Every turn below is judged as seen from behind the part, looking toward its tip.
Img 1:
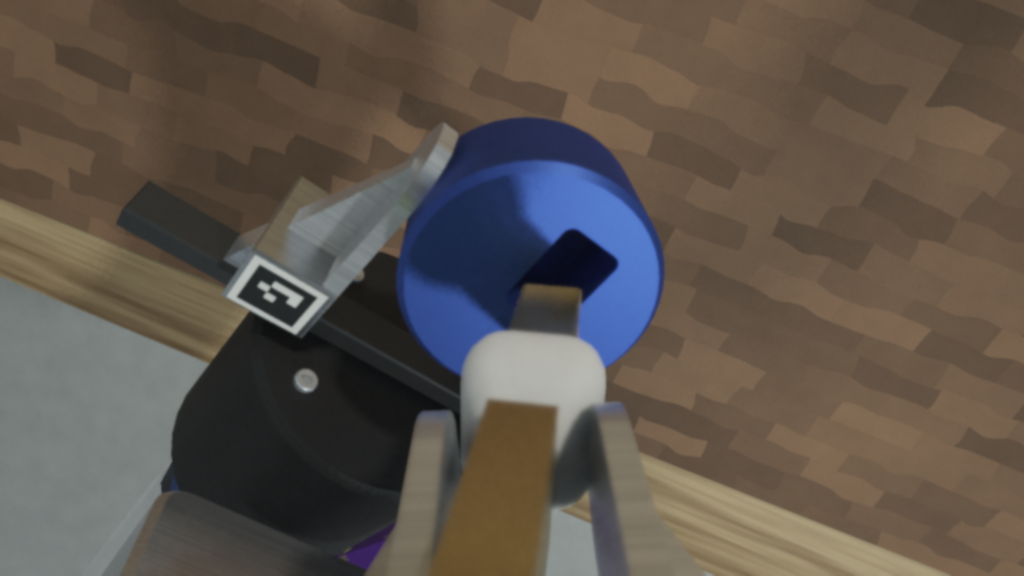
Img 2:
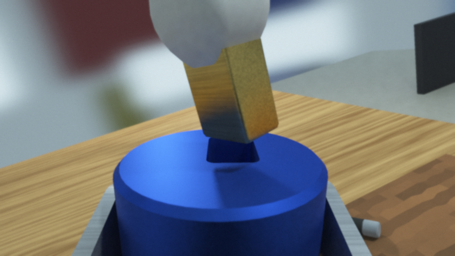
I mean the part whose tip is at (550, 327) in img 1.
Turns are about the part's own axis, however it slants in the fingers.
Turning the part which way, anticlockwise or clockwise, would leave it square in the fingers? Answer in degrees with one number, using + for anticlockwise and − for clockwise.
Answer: 4
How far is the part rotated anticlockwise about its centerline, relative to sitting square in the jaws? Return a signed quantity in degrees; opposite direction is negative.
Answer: -4
